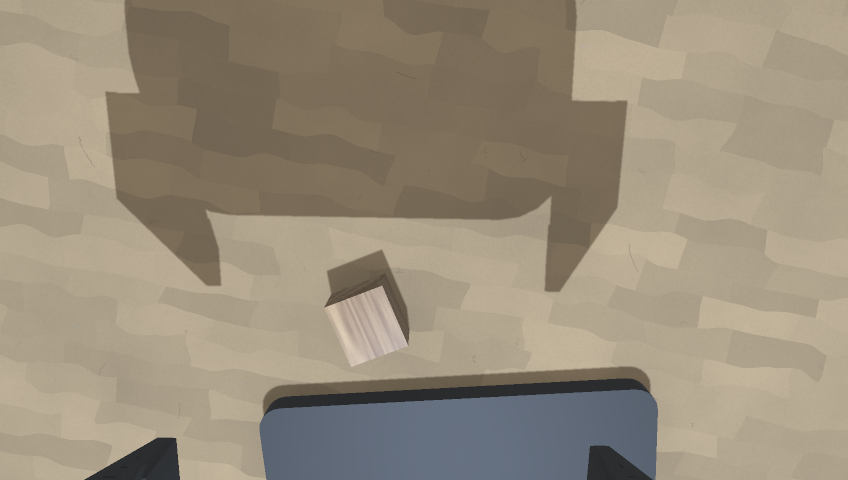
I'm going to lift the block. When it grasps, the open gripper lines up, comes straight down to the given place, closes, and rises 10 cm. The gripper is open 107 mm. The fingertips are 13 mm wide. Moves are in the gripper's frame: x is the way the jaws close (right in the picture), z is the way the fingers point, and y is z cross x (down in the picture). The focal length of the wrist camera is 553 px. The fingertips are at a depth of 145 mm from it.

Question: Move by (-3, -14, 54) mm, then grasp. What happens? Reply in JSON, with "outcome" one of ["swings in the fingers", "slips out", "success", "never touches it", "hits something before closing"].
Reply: {"outcome": "success"}
